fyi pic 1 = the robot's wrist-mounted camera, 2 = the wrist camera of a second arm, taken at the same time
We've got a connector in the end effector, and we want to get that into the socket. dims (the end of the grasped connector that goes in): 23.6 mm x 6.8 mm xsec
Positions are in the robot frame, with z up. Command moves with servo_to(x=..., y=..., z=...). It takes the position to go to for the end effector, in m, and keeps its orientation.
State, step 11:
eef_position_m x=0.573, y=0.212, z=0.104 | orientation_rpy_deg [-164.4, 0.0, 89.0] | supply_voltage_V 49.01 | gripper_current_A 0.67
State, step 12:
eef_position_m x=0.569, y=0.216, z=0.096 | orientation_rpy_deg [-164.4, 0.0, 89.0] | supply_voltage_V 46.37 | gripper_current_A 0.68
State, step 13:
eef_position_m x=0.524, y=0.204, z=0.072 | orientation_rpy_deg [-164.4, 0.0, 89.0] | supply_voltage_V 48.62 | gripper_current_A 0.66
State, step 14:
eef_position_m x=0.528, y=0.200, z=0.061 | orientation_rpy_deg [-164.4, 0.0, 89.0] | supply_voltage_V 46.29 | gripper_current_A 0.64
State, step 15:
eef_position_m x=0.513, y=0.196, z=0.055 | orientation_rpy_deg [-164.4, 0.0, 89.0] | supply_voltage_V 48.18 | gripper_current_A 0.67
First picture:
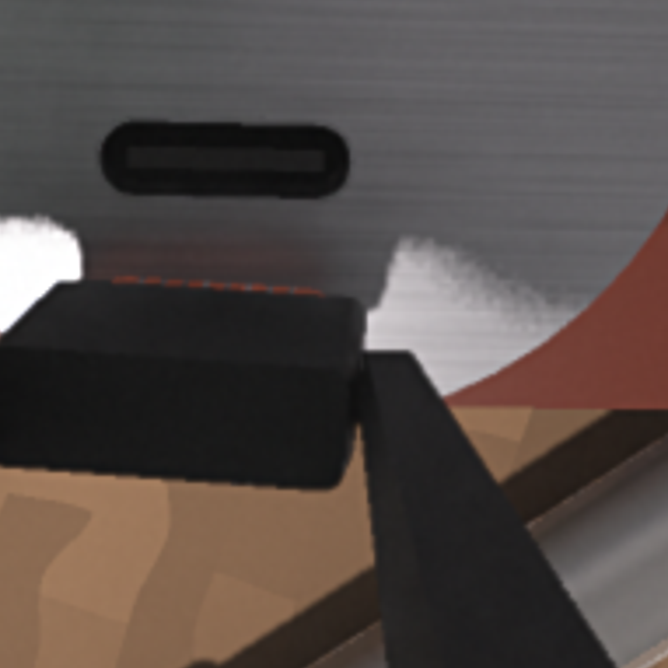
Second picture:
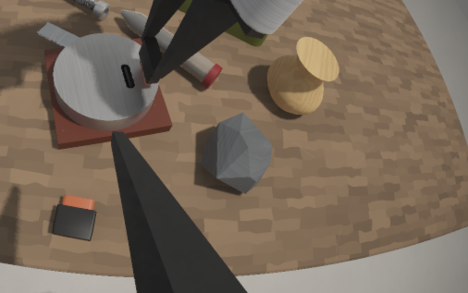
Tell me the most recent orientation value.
[-164.4, 0.0, 89.0]
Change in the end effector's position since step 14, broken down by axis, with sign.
x=-0.015, y=-0.004, z=-0.006
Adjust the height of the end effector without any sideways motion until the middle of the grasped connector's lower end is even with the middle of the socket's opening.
servo_to(x=0.513, y=0.196, z=0.052)
